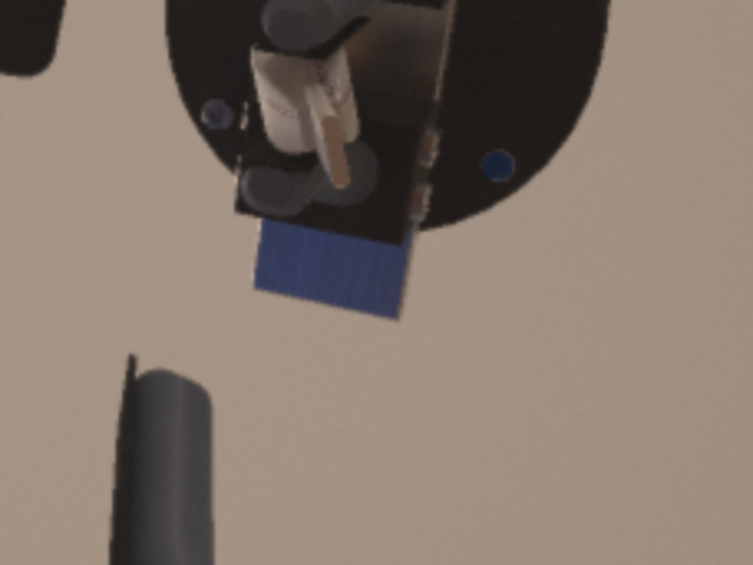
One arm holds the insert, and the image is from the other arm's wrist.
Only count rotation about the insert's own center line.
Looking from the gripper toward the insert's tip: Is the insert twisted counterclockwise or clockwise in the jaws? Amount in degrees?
Clockwise, 19°

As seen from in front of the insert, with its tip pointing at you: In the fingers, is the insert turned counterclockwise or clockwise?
Counterclockwise
